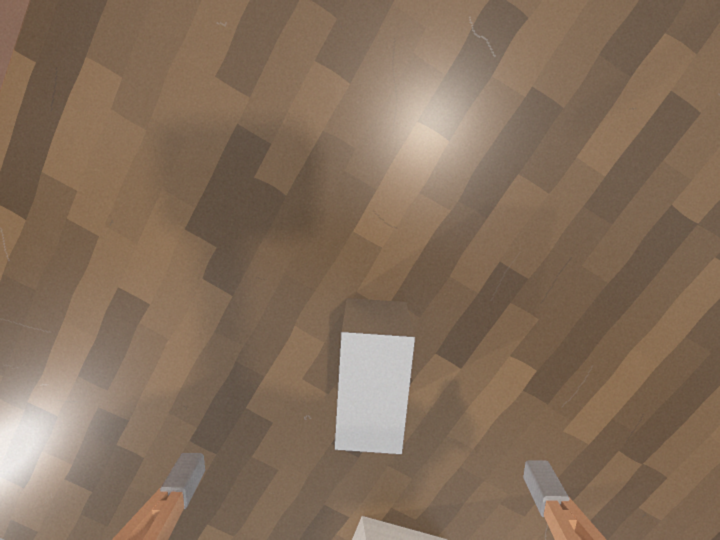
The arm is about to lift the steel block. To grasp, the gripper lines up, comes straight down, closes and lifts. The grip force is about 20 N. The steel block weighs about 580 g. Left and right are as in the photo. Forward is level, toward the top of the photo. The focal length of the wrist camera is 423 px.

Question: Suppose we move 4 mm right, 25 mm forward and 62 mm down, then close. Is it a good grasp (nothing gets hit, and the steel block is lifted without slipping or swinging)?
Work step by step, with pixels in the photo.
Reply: Open fingertips: [259, 318] and [490, 322]
Their height above the table: 27 mm
Way in: clear.
The fingers overlap it by 15 mm from their tips.
Width at the pads: 30 mm
Once gripped, the pads press on it head-on.
Weight: about 580 g
Center of mass: [372, 371], 29 mm horizontally from the middle of where it's gripped
The pads can hold that.
Answer: Yes

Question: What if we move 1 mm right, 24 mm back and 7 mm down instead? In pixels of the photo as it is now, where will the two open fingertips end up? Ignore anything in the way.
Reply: [221, 502] and [511, 509]

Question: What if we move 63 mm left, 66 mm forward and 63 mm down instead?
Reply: [97, 228] and [338, 231]

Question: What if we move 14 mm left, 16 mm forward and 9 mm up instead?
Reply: [141, 437] and [492, 444]

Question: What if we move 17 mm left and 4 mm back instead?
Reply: [156, 470] and [471, 477]
